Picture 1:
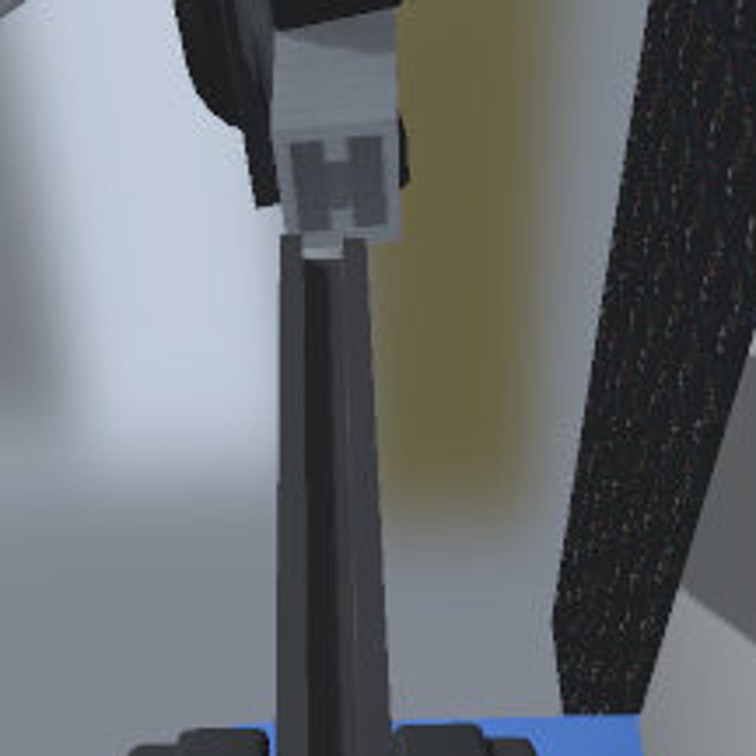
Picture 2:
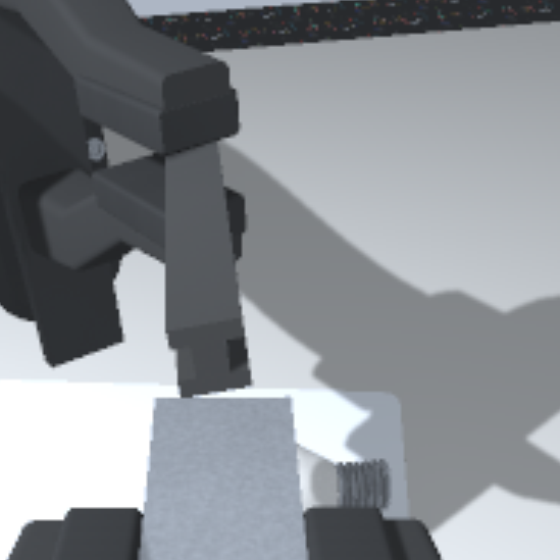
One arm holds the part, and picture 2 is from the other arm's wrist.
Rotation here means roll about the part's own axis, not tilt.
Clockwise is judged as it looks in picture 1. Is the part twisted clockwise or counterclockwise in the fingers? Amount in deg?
clockwise, 4°
